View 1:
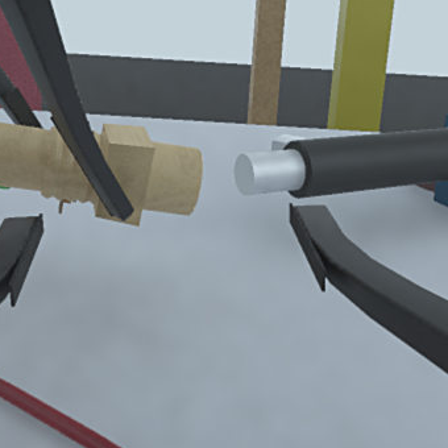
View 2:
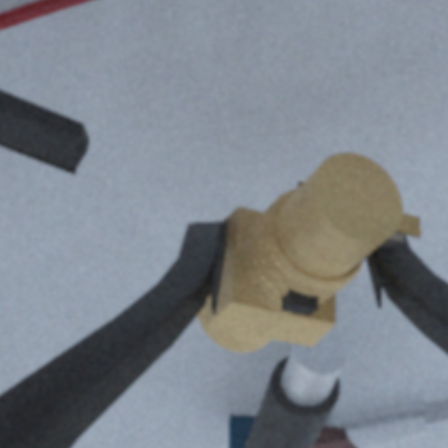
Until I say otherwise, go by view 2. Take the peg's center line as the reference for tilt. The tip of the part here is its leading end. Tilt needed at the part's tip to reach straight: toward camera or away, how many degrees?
Toward, 5°
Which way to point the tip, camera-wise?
Toward the camera.
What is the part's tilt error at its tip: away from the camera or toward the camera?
The tip is off by 5° away from the camera.
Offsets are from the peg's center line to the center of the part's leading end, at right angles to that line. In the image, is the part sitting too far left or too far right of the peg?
Left
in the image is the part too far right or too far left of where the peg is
too far left
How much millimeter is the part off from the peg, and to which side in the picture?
21.5 mm to the left
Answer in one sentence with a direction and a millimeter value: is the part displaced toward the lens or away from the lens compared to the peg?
It is displaced 16.1 mm toward the lens.
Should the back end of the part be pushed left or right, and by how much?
Left, 16°
